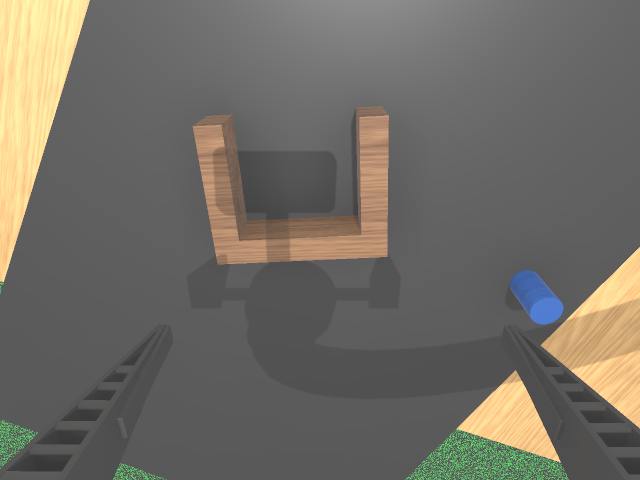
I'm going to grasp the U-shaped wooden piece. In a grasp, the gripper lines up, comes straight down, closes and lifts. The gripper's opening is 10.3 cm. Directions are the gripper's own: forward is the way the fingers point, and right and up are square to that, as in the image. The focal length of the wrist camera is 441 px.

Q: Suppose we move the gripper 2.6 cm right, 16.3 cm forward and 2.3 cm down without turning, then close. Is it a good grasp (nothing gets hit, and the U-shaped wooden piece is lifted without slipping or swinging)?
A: Yes.

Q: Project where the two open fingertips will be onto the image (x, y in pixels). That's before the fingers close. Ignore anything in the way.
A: [292, 208] and [446, 208]

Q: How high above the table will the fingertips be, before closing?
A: 2.4 cm

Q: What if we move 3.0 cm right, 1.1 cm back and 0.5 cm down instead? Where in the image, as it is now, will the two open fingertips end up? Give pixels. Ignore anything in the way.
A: [266, 368] and [616, 369]

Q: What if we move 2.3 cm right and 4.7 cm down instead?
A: [254, 439] and [542, 440]
